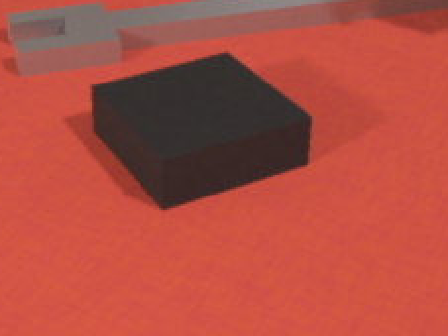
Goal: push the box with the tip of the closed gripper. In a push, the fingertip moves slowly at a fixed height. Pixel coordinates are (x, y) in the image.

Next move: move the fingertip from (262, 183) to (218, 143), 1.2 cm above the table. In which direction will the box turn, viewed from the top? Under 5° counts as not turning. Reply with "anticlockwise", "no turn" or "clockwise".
no turn
